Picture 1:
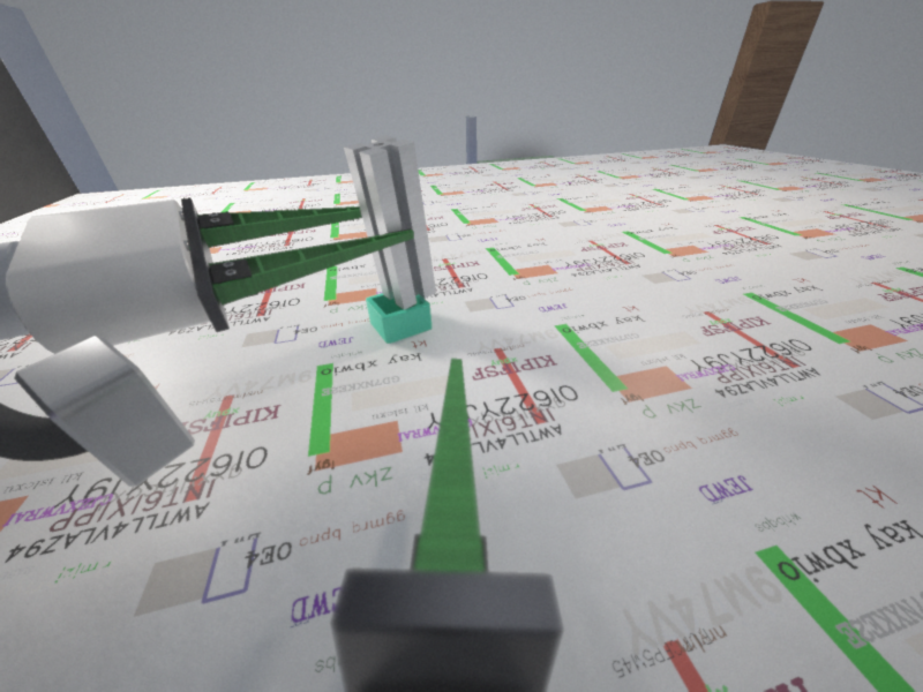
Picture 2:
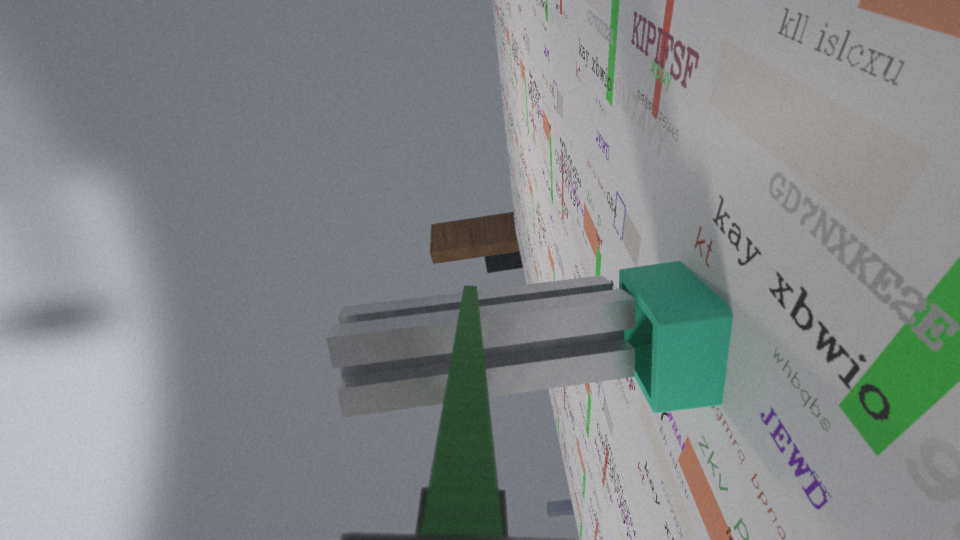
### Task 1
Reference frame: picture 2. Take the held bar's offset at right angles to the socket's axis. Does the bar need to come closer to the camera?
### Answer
Yes.
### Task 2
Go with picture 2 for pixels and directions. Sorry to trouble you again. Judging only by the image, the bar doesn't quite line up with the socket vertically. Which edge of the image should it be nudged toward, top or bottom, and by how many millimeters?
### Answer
Bottom, 6.2 mm
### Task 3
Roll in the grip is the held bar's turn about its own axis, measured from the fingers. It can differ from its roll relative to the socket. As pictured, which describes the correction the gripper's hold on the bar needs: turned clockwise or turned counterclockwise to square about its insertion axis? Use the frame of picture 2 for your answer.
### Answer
It needs to be turned clockwise.
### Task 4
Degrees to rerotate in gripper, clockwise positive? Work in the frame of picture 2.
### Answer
+10°
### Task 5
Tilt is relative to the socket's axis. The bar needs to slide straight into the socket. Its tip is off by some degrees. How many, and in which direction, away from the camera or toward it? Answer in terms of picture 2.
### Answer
8 degrees, away from the camera.
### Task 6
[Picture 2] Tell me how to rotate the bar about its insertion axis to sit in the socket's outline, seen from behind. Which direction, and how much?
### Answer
Clockwise, 9 degrees
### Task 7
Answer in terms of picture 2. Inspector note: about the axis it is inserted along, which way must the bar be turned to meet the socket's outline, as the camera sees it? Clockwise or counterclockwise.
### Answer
clockwise
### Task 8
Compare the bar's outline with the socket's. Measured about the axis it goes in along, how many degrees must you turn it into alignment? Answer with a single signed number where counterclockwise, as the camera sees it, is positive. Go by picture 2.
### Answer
-9 degrees
